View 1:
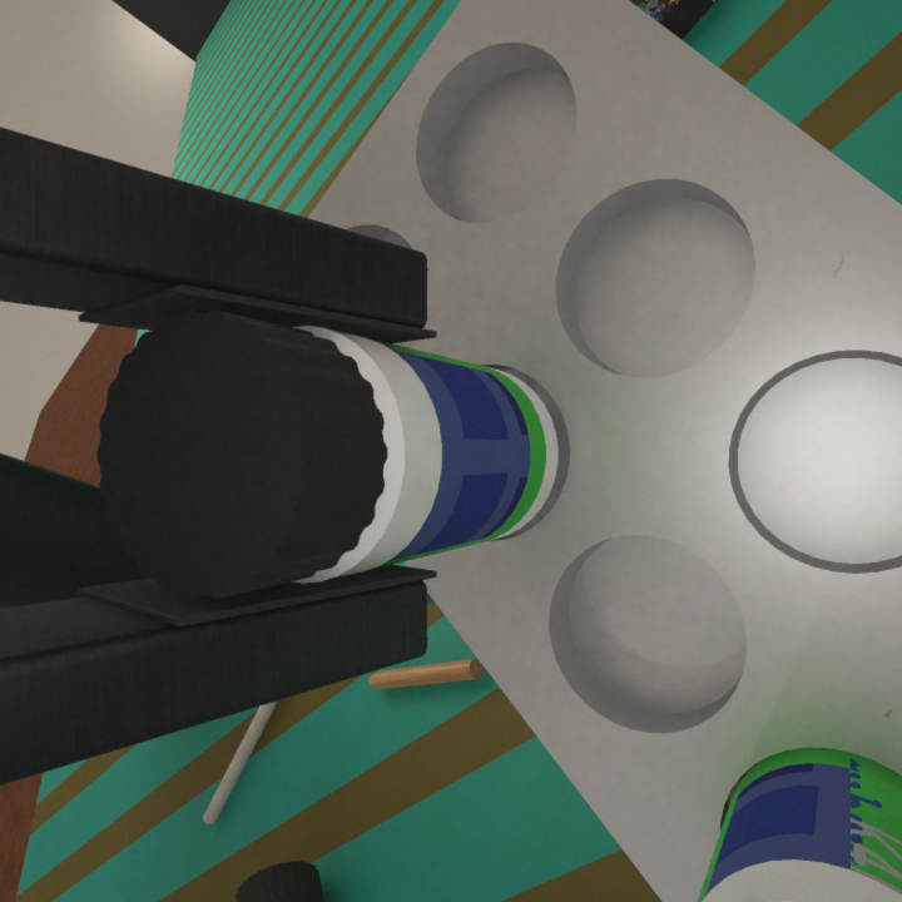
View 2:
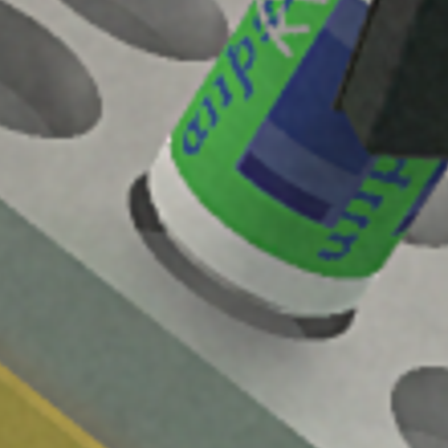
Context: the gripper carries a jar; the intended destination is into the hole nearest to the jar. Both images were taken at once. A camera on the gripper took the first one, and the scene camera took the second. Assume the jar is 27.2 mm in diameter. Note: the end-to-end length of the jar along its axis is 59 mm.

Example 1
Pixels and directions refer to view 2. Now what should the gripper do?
It's lined up and straight, so slide it straight in.
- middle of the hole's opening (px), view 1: (485, 452)
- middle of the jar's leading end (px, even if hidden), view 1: (481, 454)
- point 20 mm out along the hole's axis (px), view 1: (421, 453)
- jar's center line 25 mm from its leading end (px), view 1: (397, 454)
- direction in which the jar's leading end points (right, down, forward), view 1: [0.48, 0.00, 0.88]
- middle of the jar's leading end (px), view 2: (248, 244)
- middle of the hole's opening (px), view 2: (242, 252)
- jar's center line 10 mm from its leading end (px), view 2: (292, 174)
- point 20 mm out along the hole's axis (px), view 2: (331, 112)
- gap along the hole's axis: 1 mm
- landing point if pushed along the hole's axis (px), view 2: (242, 253)
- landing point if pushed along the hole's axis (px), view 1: (485, 453)
